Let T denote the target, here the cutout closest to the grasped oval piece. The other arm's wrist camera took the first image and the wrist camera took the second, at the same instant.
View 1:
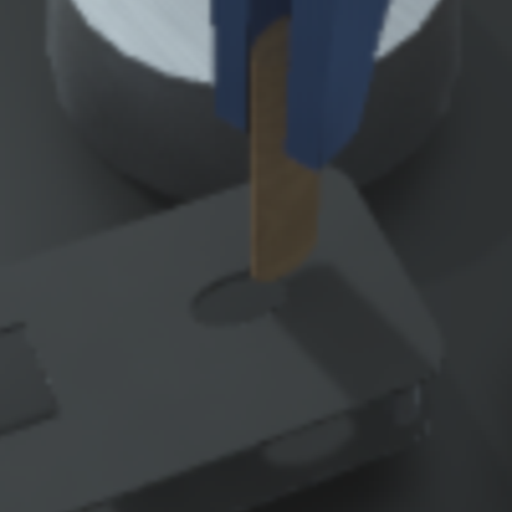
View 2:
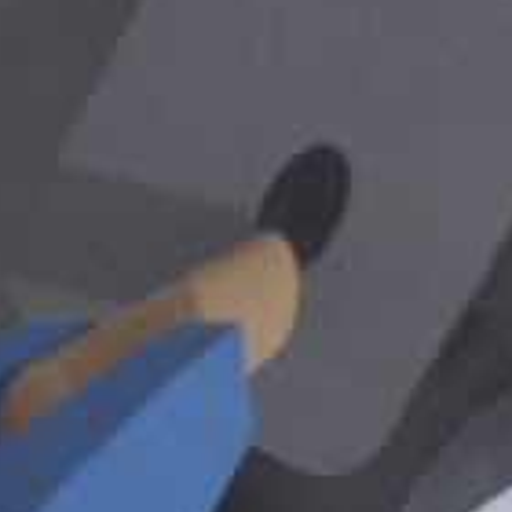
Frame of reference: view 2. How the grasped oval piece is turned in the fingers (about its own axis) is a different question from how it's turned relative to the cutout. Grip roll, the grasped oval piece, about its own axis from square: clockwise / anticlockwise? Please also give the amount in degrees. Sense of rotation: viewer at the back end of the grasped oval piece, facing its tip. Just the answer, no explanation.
clockwise, 7.3 degrees
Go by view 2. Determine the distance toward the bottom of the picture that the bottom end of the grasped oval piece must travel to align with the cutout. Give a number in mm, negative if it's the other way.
-8.1
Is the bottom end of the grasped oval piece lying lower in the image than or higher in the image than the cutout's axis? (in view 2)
lower
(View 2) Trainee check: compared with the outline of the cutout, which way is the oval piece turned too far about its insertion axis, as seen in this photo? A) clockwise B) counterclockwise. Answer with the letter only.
B
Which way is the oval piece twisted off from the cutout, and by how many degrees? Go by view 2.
Counterclockwise, 23.0°
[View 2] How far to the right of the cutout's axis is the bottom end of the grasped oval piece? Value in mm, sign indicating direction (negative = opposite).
-2.5
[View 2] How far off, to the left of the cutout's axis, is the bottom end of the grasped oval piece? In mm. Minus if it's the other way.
2.5
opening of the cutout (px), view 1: [240, 297]
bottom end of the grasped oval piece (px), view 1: [283, 253]
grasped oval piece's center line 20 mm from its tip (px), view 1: [286, 174]
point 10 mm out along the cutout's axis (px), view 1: [240, 261]
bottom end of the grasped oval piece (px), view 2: [265, 294]
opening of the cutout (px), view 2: [299, 210]
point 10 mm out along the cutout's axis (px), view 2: [270, 226]
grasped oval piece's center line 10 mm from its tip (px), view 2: [233, 317]
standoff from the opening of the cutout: 5.0 mm
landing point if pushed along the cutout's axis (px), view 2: [279, 283]
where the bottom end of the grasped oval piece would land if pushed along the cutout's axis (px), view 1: [283, 270]
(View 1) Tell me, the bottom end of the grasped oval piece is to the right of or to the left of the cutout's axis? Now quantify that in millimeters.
right, 6.7 mm
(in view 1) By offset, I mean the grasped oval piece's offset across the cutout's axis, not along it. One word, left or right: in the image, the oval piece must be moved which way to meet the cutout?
left
